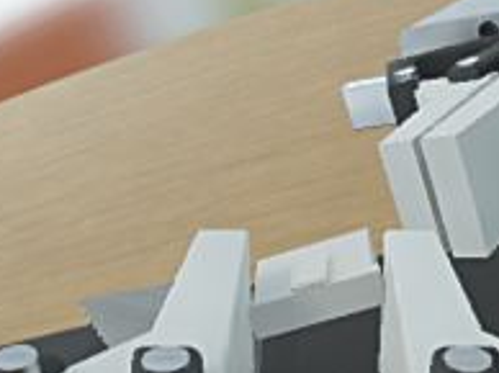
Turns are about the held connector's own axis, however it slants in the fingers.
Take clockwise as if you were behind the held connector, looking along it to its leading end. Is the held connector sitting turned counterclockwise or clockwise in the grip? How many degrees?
counterclockwise, 18 degrees
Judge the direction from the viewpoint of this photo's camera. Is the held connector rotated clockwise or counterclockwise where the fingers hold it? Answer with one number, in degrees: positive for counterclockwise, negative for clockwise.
18
